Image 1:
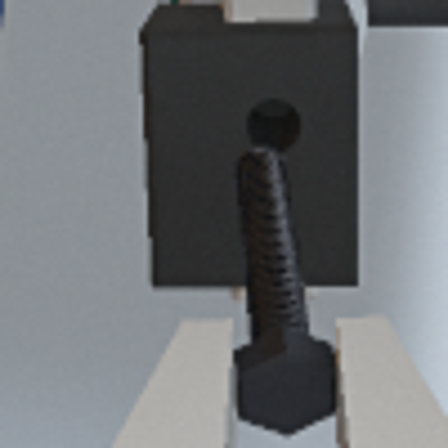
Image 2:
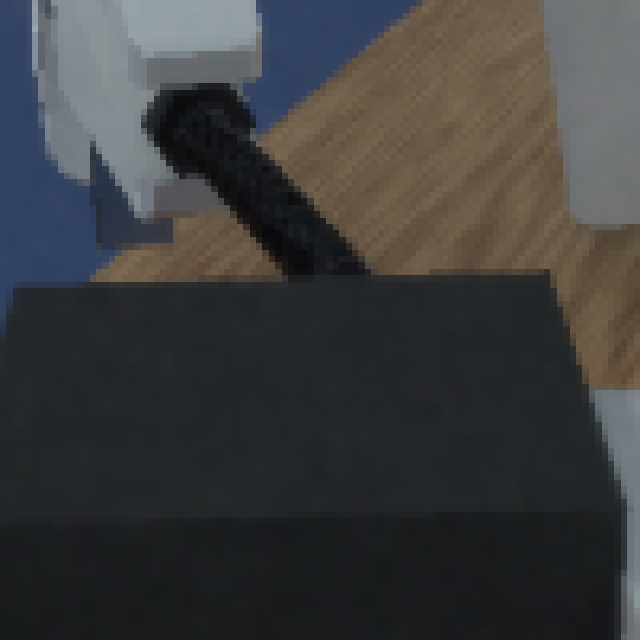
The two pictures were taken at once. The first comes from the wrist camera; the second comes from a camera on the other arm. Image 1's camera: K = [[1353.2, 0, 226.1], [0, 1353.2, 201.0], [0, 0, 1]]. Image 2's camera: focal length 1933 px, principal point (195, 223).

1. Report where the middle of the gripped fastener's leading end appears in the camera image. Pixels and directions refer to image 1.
(260, 166)

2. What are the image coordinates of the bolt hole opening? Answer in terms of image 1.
(273, 126)

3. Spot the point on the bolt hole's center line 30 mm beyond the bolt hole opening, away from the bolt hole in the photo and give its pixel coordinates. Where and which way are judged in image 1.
(274, 182)

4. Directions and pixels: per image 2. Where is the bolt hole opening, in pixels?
(355, 414)

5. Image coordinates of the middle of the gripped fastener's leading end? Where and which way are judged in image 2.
(344, 292)

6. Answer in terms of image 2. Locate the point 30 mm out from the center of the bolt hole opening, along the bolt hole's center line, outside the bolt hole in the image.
(337, 239)

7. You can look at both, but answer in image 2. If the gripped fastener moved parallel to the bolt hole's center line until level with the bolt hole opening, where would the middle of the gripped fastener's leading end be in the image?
(358, 434)

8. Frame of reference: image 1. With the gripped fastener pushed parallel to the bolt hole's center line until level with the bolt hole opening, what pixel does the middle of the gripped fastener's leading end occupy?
(261, 124)

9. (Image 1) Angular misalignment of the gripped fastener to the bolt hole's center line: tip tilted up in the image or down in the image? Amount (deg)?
Up, 20 degrees

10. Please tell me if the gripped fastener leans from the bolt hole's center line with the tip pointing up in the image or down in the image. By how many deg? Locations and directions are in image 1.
Up, 20 degrees

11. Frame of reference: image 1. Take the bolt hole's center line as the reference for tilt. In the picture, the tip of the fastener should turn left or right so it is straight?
right

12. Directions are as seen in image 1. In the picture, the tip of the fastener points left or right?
left

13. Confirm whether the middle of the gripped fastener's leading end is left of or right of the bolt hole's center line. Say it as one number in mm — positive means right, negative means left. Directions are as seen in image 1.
-1.6
